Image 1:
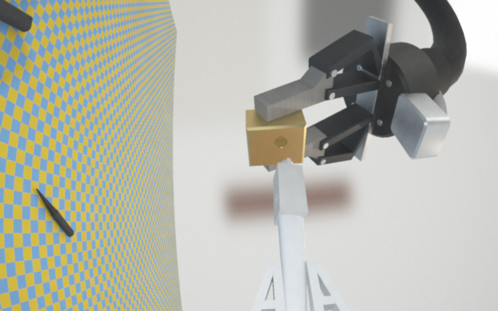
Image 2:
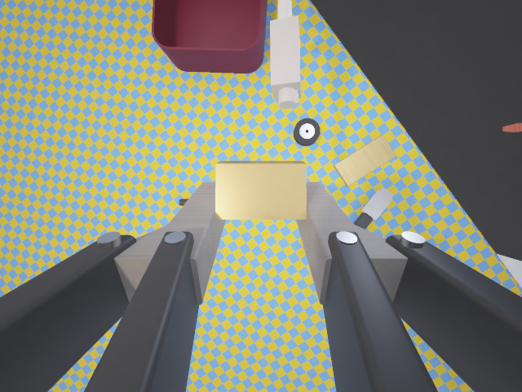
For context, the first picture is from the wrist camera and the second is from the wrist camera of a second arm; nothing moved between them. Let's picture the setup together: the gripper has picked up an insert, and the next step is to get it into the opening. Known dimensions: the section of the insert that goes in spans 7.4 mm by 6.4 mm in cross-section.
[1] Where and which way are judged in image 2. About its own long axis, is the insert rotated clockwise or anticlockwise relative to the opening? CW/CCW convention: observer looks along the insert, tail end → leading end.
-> Clockwise
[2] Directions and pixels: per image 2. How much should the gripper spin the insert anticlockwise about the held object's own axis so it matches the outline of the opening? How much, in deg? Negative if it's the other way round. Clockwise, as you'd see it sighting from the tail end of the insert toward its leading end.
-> +12
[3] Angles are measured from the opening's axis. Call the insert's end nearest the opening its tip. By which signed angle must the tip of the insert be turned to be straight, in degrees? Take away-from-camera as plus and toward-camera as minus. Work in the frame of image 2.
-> +3°
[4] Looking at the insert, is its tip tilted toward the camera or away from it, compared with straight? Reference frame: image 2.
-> toward
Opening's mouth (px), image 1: (280, 142)
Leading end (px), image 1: (286, 164)
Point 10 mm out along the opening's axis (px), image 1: (282, 154)
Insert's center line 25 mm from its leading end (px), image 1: (289, 206)
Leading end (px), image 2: (286, 105)
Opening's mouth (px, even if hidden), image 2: (270, 167)
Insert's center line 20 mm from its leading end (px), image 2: (286, 56)
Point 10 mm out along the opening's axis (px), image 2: (270, 141)
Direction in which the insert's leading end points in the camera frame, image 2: [0.01, 0.99, -0.10]
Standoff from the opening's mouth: 24.1 mm
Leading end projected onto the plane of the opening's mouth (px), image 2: (287, 167)
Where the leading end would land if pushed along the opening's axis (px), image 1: (281, 133)
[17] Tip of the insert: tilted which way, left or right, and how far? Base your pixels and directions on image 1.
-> 3° to the right
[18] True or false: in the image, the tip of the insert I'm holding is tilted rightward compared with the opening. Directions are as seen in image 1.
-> True
